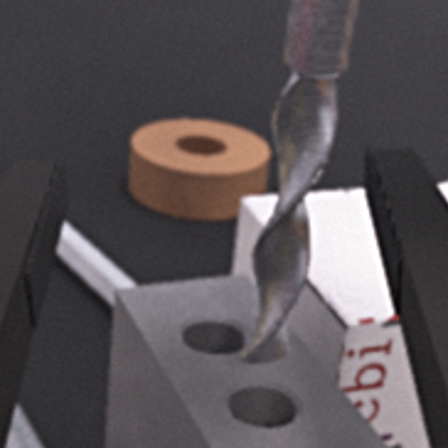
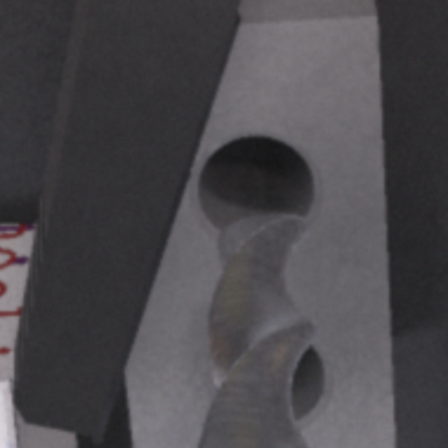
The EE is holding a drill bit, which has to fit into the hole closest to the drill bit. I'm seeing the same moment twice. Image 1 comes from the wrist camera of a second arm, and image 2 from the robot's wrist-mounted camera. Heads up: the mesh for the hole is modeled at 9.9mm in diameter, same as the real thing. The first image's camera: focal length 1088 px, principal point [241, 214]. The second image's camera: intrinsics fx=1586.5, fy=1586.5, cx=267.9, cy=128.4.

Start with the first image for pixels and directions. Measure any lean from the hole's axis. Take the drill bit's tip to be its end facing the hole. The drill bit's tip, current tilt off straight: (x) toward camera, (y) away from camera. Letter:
y
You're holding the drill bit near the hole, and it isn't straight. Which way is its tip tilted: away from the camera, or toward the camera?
away
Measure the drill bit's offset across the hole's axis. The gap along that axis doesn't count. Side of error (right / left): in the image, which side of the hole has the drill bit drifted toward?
Left
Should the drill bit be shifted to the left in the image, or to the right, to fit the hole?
It should be shifted to the right.
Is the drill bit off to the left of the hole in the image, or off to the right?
It's off to the left.
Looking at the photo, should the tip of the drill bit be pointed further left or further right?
It should be pointed further right.
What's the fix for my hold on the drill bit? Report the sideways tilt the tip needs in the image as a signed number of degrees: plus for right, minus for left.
2°
